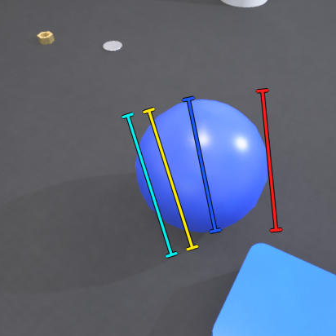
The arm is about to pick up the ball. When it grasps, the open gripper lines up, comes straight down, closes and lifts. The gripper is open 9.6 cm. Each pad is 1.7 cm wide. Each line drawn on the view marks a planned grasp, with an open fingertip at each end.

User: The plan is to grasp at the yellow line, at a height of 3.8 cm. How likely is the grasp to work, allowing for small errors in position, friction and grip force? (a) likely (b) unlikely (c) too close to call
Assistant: a
